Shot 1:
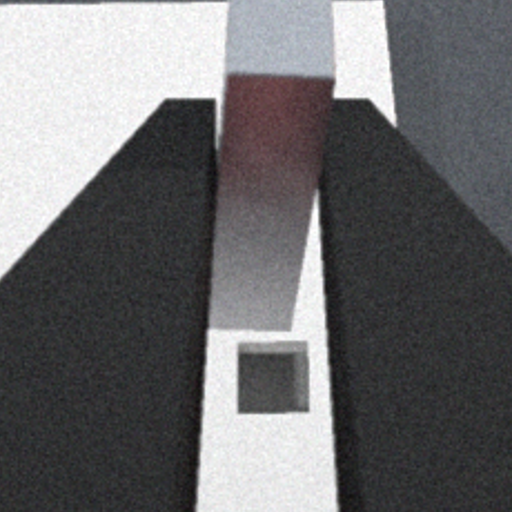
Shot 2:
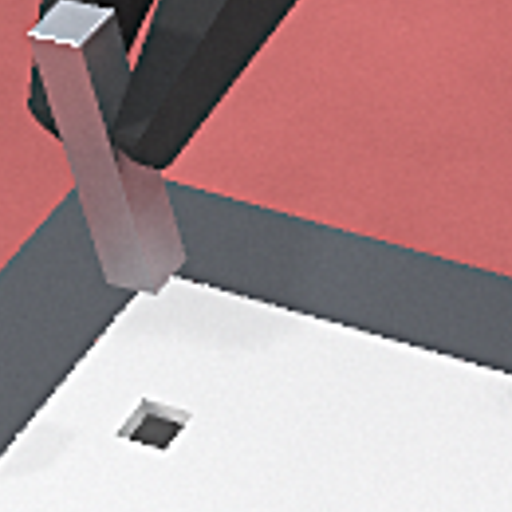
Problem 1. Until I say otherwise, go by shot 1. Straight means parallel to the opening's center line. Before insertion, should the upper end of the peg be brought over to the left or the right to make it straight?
left

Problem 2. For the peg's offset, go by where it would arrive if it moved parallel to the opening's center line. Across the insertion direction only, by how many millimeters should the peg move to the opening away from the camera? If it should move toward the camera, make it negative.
+3.0 mm

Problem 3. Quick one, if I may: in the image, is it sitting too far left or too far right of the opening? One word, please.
left

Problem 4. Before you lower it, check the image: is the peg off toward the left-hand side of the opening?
Yes
